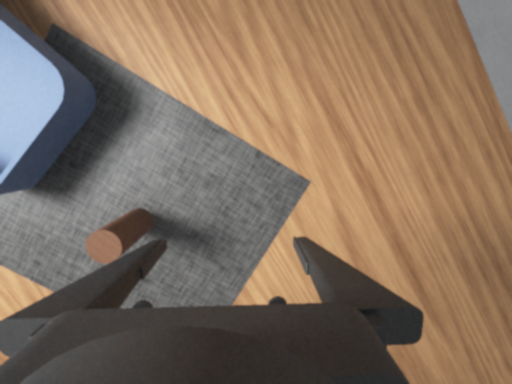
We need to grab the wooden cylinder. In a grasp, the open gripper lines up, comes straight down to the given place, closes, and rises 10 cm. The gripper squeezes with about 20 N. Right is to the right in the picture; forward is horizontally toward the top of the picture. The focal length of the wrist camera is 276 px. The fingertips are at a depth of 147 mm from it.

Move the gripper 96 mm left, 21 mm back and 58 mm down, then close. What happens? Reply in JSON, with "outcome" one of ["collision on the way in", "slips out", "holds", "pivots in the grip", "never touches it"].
{"outcome": "holds"}
